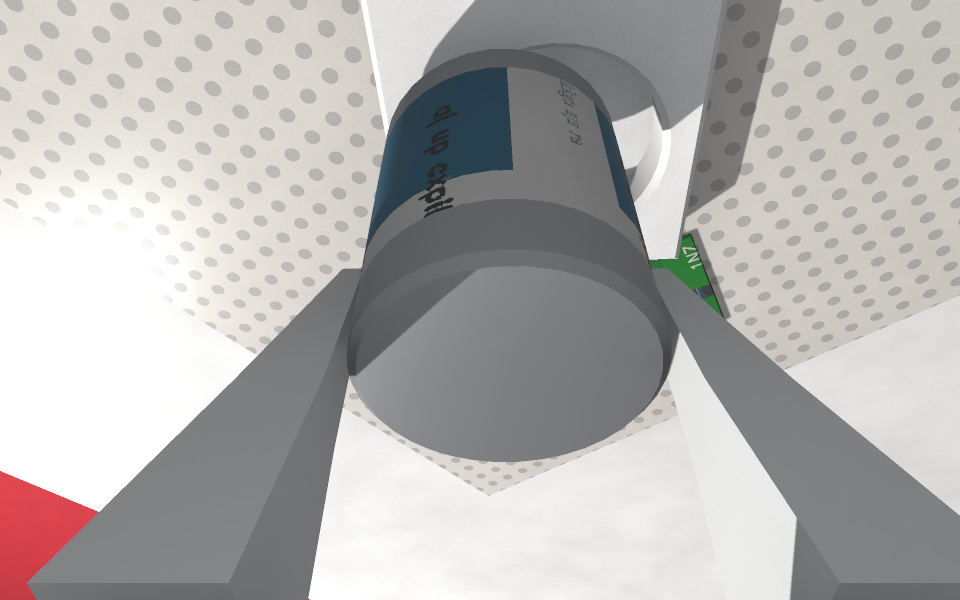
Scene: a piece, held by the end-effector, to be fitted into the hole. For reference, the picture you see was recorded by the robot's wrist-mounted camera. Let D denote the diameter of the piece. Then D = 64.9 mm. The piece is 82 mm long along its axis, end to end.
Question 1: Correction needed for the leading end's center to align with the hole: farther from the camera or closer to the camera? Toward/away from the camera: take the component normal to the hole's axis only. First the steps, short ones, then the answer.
Leading end at x=500, y=155, hole at x=550, y=158
Gap along the axis ≈ 6.2 mm
Pushed straight in, it lands at x=499, y=144
Its miss has a component of 19.6 px closer to the camera
Scale that way ≈ 2.92 px/mm
Offset = 19.6 / 2.92 = 6.7 mm
=> Farther
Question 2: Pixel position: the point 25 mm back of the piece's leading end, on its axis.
x=502, y=208
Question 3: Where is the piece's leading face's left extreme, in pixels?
x=396, y=166
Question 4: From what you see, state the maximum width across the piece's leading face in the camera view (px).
213
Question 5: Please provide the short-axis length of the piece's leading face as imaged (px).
184
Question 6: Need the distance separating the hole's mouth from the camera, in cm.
20.6 cm
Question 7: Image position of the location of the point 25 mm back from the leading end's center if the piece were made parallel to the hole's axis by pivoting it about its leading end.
x=502, y=208
